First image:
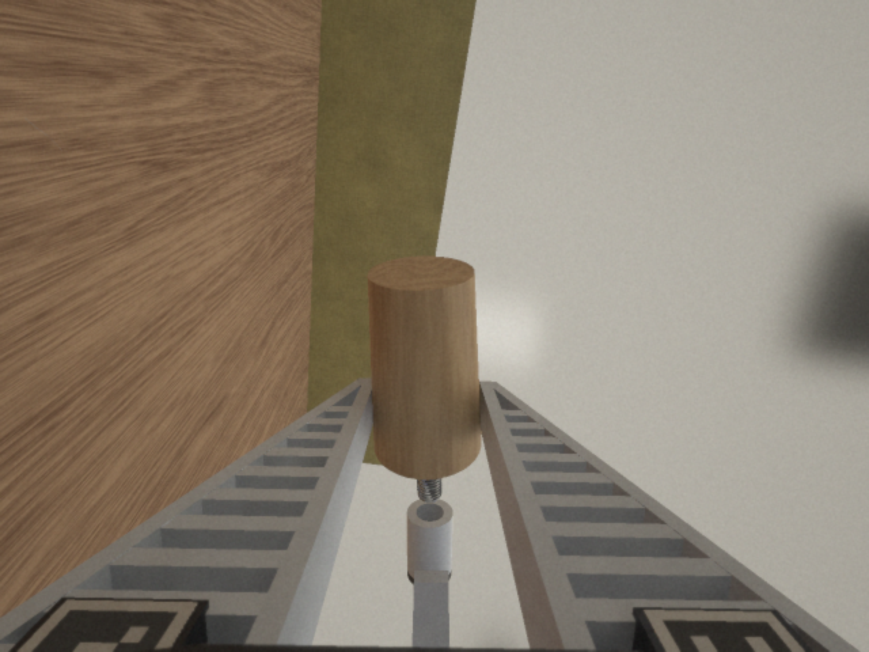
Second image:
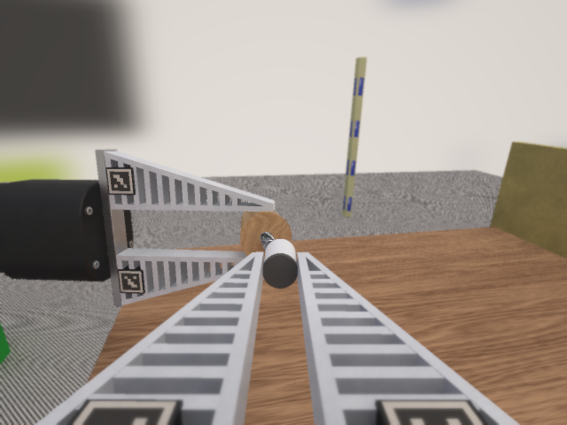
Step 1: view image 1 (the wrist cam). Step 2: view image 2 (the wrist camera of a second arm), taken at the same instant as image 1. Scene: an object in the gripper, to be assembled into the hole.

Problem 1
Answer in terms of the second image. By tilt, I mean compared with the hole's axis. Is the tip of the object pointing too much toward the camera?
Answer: Yes
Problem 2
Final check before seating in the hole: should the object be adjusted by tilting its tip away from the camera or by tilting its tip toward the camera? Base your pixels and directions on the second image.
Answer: It should be adjusted by tilting its tip 3° away from the camera.
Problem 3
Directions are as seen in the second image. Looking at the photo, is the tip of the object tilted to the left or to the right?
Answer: To the right.
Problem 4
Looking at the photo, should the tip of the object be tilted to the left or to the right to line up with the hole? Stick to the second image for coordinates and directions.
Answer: To the left.
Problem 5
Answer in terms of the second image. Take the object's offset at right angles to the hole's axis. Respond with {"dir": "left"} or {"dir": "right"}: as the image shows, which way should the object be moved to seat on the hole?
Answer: {"dir": "right"}
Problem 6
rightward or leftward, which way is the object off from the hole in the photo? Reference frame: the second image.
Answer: leftward
